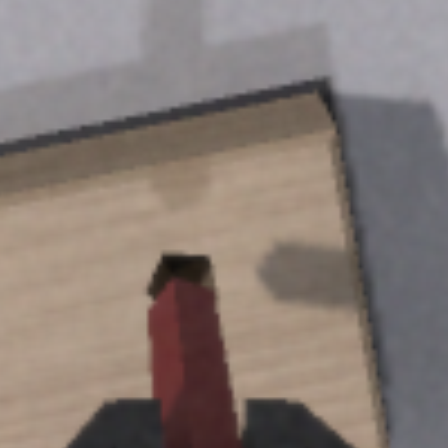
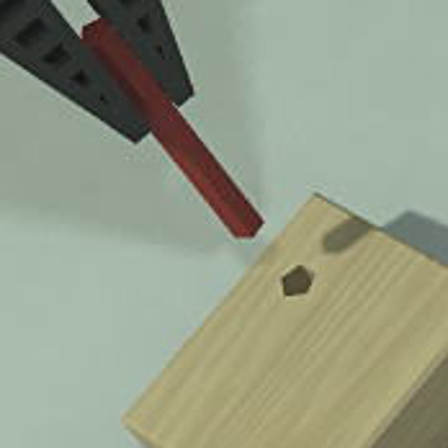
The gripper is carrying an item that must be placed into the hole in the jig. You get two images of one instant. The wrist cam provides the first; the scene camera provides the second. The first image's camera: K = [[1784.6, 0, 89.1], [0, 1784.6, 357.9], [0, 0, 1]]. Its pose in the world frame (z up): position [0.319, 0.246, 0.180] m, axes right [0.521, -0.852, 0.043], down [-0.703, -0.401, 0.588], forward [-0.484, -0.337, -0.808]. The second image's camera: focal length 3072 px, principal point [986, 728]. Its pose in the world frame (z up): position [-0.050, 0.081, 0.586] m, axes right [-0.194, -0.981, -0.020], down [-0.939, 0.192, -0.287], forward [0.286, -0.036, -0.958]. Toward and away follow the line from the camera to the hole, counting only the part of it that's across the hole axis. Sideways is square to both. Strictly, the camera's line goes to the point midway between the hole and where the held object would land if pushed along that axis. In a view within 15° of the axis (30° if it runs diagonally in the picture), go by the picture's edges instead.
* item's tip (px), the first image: [183, 309]
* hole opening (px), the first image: [183, 284]
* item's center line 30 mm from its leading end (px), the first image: [198, 424]
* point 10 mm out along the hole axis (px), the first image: [186, 314]
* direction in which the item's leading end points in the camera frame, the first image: [0.01, -0.34, 0.94]
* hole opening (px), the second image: [297, 281]
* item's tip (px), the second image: [249, 226]
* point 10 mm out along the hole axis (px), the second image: [275, 253]
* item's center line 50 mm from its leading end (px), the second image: [124, 67]
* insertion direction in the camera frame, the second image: [0.25, 0.43, 0.87]
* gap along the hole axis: 1.7 cm
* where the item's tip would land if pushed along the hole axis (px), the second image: [287, 275]
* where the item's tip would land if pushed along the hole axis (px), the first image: [178, 258]

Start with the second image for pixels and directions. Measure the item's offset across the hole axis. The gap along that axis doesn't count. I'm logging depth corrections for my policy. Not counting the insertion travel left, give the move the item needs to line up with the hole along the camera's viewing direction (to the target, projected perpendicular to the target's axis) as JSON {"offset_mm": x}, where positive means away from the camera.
{"offset_mm": -3}

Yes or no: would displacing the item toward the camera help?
Yes

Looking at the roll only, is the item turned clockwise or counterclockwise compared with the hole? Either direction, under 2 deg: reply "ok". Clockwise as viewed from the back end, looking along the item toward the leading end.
clockwise

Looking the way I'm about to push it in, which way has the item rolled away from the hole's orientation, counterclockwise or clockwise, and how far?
Clockwise, 11.5°.

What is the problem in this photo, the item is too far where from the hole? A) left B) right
A

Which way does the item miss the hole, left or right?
left
